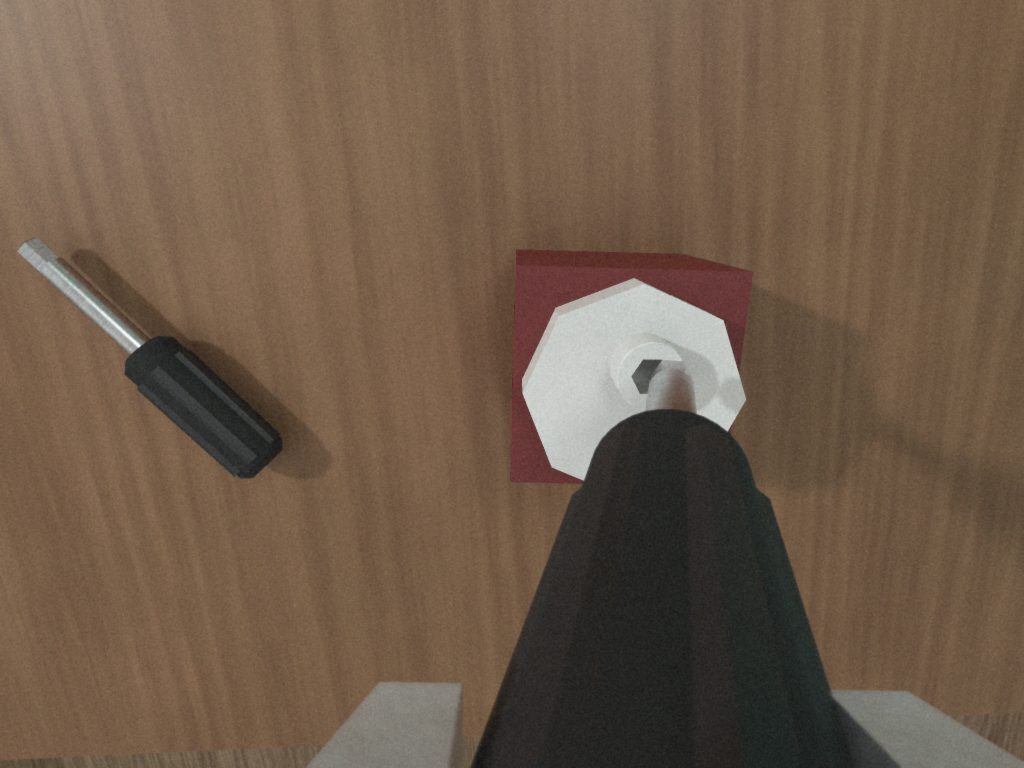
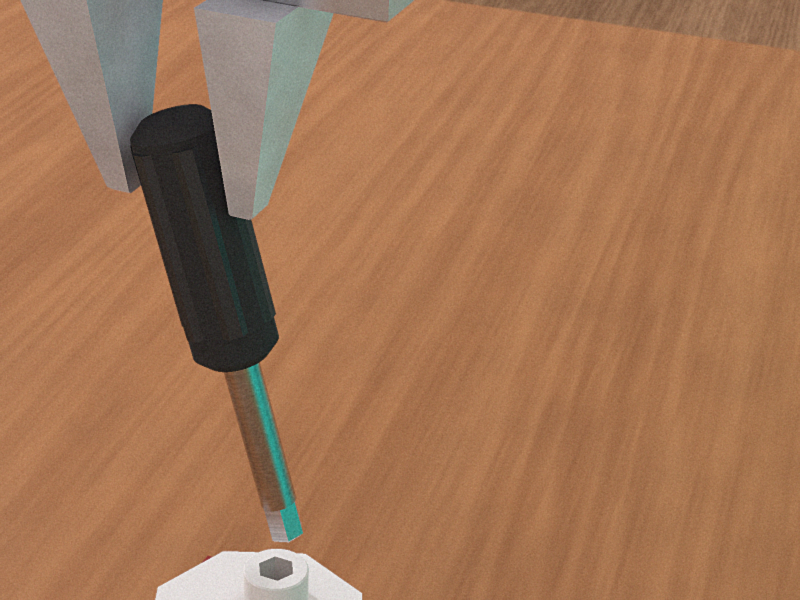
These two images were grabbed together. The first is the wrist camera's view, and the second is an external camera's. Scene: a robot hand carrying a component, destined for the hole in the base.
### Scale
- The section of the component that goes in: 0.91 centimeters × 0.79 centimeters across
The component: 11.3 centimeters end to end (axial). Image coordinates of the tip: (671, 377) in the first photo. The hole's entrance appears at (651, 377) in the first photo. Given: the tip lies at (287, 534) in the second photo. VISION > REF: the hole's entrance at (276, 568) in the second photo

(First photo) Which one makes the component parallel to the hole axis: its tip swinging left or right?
Left
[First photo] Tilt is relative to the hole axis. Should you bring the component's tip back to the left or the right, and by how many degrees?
The left, 14.8°
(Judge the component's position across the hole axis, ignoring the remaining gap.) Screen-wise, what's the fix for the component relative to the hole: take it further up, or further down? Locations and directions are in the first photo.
Take it further down on the screen.
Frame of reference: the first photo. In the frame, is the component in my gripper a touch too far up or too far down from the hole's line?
up
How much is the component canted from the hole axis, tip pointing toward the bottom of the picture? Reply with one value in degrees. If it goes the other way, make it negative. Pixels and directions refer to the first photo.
-0.2
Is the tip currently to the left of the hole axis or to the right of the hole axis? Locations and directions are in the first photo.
Right
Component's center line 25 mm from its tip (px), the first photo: (670, 413)
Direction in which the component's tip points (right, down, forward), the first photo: [0.26, -0.27, 0.93]
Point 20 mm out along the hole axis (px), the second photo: (276, 505)
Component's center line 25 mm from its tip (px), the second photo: (264, 450)
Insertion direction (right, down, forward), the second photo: [-0.04, 0.87, 0.50]
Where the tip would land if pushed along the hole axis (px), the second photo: (287, 564)
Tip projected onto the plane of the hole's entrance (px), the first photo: (661, 366)
